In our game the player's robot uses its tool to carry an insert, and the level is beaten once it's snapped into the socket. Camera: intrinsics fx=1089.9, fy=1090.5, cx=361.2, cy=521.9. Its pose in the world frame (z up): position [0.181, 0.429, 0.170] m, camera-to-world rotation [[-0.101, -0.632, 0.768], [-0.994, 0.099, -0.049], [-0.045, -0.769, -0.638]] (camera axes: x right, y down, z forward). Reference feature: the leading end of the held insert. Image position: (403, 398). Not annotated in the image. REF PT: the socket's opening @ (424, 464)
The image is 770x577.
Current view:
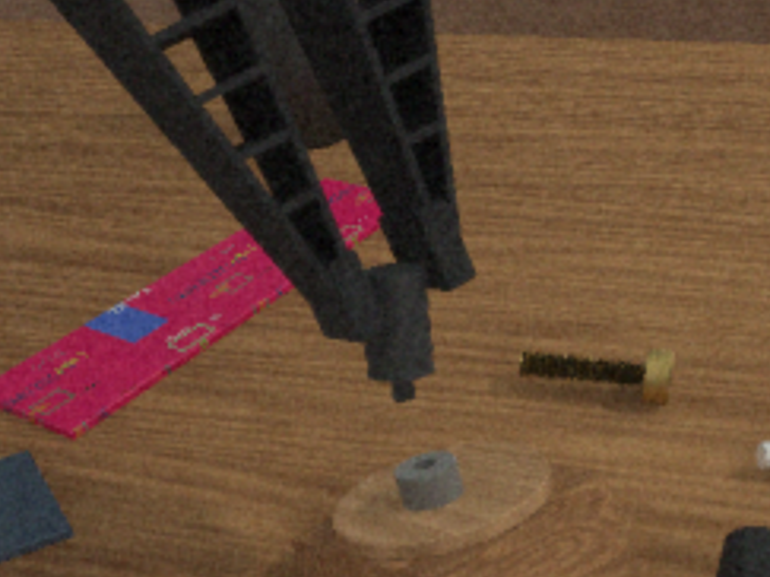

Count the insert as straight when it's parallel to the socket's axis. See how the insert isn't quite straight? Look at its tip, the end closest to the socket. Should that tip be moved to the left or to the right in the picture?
Right

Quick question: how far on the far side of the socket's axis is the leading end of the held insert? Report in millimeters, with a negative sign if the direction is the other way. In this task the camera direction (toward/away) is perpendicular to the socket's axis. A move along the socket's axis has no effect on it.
-1

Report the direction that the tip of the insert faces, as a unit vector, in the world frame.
[-0.28, -0.04, -0.96]

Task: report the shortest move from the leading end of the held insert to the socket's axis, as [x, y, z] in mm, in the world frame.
[1.0, -0.4, -0.2]

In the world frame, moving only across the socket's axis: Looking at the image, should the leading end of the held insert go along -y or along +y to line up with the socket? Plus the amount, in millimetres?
0 mm
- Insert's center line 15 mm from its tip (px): (396, 329)
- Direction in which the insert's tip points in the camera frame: [0.12, 0.91, 0.40]
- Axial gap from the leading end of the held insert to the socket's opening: 16 mm
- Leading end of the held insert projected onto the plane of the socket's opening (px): (423, 466)
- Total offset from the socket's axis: 1 mm
